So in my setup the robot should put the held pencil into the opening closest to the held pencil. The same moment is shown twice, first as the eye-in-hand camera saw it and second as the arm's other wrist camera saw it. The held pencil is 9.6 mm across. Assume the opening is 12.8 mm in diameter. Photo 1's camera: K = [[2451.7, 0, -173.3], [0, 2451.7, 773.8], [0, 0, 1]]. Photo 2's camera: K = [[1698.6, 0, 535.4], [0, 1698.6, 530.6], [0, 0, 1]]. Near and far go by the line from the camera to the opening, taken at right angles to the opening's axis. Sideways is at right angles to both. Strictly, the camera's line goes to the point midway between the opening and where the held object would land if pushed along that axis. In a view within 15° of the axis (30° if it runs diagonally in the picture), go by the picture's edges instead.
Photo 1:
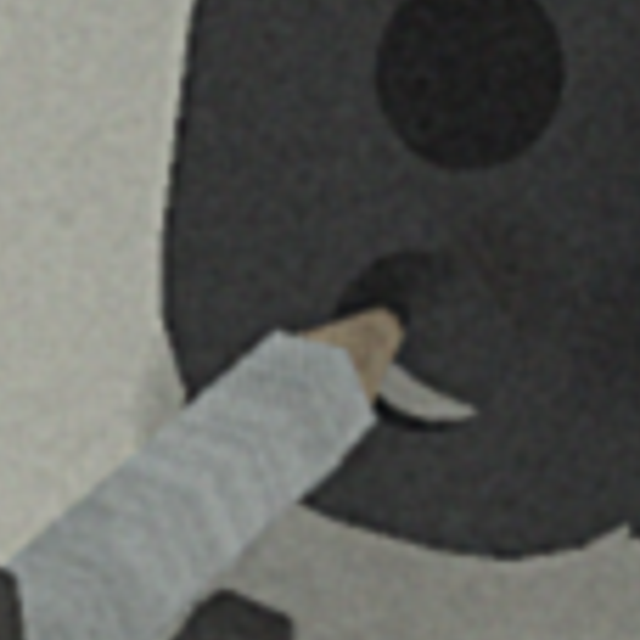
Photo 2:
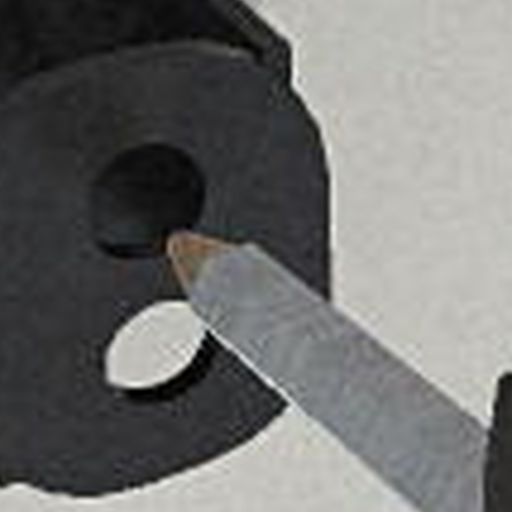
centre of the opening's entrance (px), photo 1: (417, 343)
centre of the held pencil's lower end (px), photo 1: (404, 309)
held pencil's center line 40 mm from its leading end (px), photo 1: (114, 572)
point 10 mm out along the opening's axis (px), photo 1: (360, 382)
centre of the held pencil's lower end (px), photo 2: (163, 231)
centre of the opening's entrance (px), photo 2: (146, 203)
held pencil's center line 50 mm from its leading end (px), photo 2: (434, 458)
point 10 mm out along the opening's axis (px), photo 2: (191, 253)
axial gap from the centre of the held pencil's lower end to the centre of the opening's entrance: 1.6 mm
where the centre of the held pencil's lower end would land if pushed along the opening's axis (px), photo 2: (156, 223)
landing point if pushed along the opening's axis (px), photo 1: (413, 304)
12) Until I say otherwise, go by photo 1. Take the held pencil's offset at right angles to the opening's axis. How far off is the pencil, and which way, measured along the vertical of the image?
2.6 mm toward the top
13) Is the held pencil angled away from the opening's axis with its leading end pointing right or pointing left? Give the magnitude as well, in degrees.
right, 1°
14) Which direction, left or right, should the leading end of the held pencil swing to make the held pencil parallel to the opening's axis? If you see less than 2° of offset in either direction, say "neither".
neither
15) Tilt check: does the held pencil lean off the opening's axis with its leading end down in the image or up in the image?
up
